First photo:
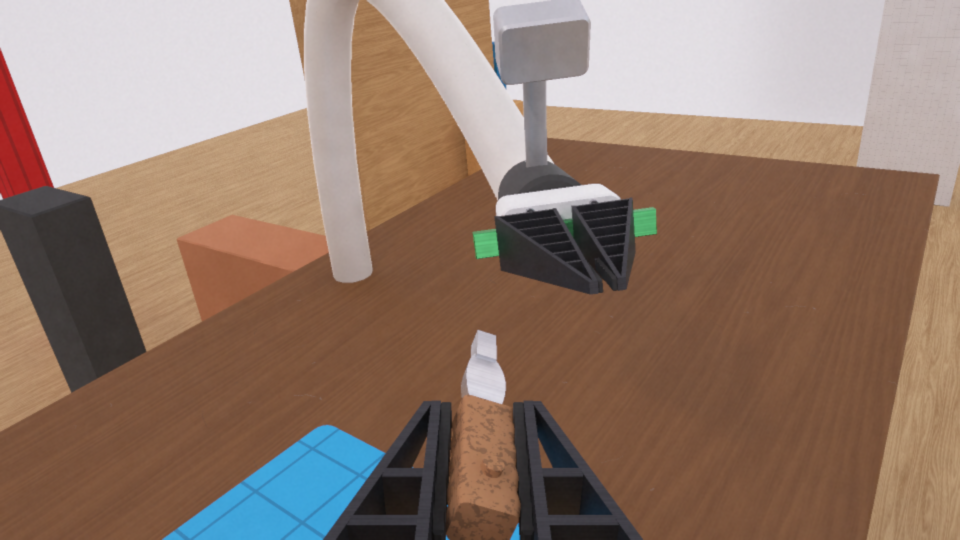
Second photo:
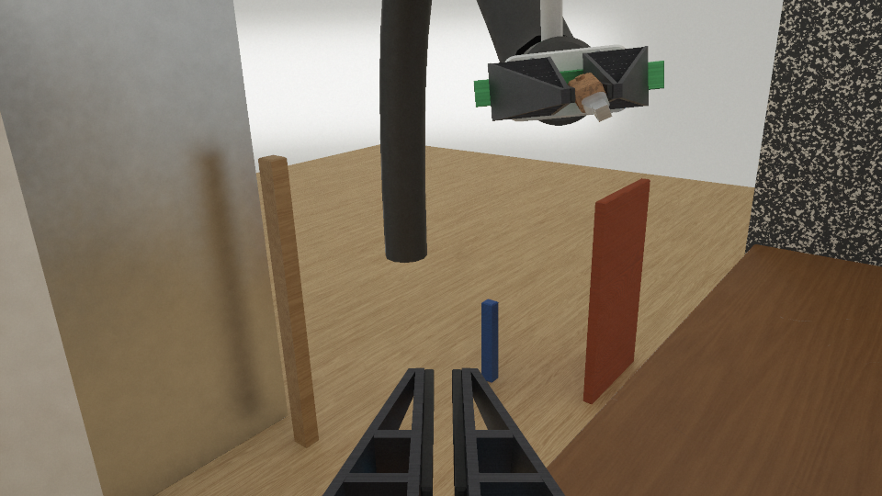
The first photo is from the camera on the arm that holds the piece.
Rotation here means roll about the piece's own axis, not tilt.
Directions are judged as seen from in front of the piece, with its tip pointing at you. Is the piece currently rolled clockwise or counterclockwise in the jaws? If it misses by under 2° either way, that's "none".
counterclockwise

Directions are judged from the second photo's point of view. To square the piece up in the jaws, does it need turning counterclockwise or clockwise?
clockwise

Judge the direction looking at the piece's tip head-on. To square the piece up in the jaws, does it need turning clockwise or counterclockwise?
clockwise

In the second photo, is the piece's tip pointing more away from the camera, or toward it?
toward

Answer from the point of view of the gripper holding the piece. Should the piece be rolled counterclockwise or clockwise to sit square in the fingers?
counterclockwise
